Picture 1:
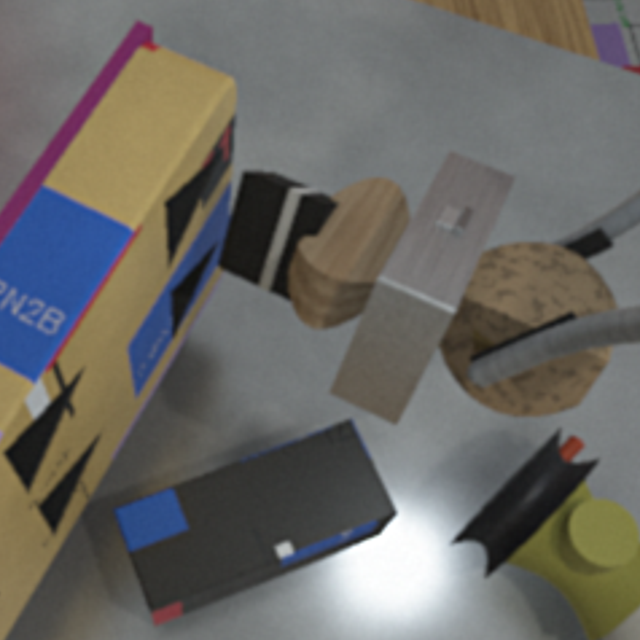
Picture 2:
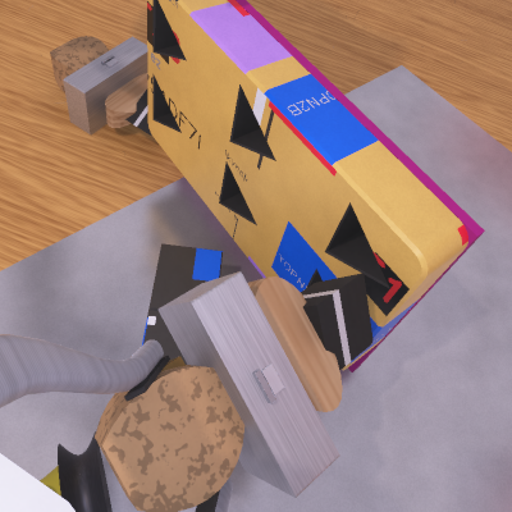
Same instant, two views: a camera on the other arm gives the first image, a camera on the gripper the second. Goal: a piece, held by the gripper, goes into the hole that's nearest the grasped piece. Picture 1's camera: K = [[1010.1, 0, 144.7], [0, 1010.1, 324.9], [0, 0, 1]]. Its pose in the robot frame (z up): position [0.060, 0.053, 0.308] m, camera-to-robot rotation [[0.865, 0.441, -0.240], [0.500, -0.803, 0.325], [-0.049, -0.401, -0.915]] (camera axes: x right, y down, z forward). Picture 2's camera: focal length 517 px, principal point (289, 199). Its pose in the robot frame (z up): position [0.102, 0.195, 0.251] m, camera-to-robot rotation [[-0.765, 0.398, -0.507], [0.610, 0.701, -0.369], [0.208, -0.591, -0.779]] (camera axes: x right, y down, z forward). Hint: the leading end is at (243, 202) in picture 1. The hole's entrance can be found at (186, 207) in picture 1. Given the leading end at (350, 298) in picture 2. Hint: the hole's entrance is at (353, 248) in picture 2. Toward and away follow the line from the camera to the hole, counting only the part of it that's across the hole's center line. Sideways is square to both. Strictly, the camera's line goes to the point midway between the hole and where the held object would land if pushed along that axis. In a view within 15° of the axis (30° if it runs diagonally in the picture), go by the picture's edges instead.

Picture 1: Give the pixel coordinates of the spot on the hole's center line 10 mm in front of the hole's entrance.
(225, 225)
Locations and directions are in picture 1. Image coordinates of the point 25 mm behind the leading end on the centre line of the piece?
(339, 244)
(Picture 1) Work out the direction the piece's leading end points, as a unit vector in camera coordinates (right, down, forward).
[-0.87, -0.42, 0.24]
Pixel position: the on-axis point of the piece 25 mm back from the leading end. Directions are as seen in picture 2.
(296, 338)
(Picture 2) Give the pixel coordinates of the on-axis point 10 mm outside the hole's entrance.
(332, 261)
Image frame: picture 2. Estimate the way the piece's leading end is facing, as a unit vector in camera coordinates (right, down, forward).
[0.75, -0.41, 0.52]
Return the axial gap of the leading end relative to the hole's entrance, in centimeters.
0.87
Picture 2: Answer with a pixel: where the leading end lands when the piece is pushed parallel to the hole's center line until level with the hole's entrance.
(368, 286)
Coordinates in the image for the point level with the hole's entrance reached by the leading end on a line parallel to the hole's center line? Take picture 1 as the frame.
(210, 187)
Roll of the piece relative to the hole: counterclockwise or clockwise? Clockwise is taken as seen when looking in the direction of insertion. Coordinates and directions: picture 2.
clockwise
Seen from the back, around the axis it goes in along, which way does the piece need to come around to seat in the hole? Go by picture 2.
Counterclockwise
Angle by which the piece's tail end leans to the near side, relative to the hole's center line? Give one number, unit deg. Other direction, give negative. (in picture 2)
1
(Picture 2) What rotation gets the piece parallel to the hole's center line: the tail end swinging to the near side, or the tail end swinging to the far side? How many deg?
1° to the far side
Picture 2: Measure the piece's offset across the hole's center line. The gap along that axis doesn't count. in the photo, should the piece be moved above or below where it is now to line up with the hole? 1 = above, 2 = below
1
